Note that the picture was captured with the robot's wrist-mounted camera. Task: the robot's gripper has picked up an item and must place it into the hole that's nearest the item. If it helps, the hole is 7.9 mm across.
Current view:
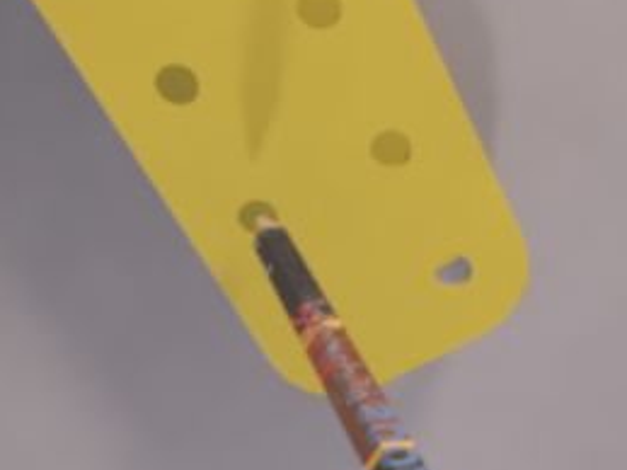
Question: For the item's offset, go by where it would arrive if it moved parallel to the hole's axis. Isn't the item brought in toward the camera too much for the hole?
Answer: Yes

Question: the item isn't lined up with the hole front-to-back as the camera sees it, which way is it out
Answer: forward, toward the camera

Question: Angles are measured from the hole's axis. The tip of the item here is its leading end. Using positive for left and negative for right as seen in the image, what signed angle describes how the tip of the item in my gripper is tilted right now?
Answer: 10.8°
